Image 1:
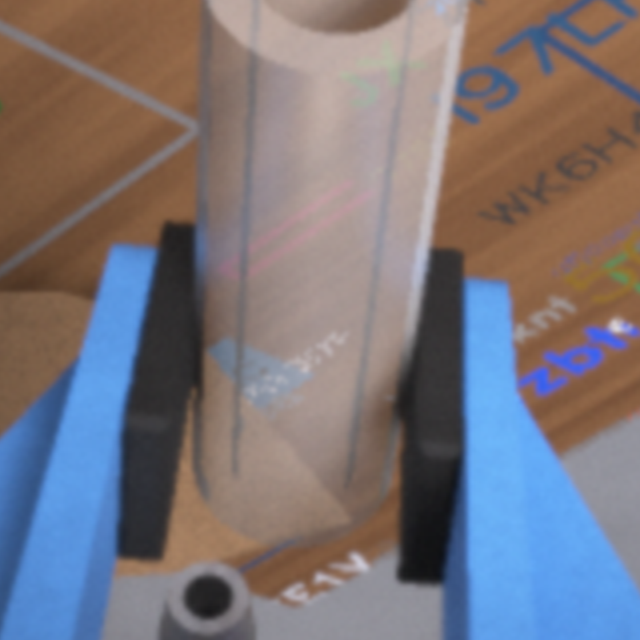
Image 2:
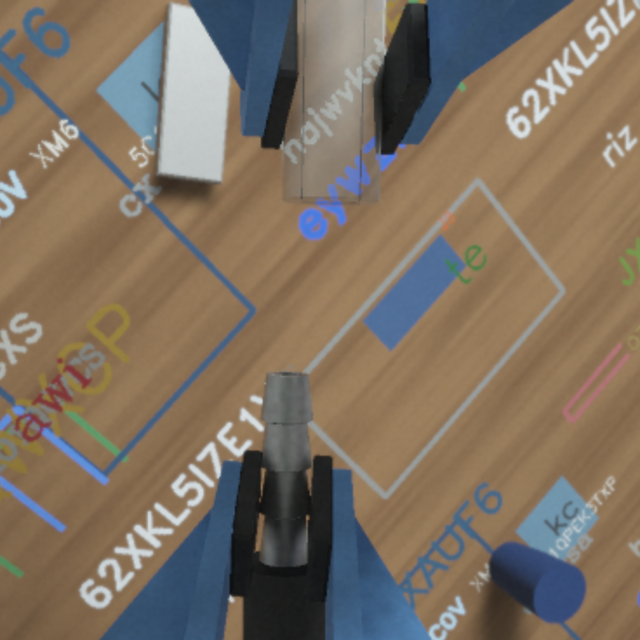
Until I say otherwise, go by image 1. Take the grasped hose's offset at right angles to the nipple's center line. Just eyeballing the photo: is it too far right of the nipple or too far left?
It's too far right.

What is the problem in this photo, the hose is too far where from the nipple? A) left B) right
B

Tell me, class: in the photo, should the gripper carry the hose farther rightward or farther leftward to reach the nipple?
It should carry it farther leftward.

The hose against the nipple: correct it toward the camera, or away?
away

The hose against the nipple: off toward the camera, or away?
toward the camera
